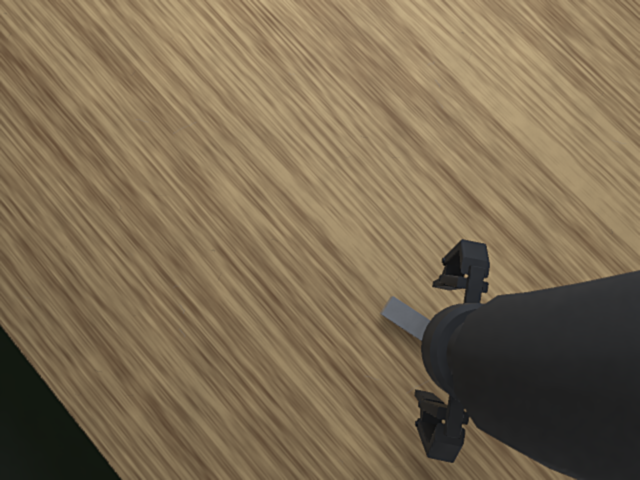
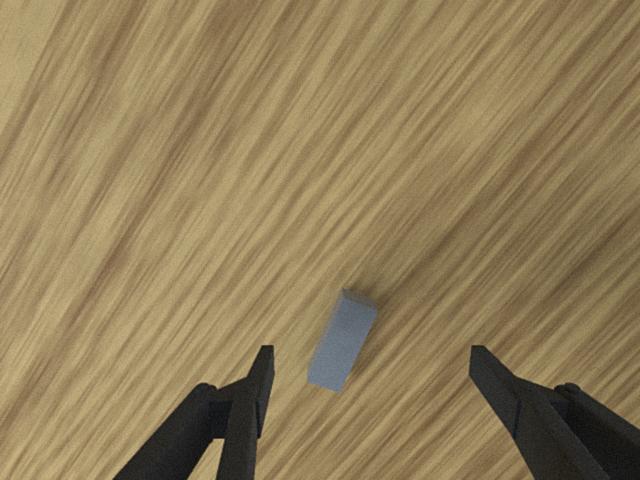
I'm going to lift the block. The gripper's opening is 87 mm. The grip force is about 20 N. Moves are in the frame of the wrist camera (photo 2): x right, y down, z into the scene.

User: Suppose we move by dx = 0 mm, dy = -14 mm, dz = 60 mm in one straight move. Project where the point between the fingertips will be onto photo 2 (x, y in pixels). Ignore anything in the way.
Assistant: [357, 304]

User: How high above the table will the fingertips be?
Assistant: -13 mm

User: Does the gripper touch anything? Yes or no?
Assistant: Yes
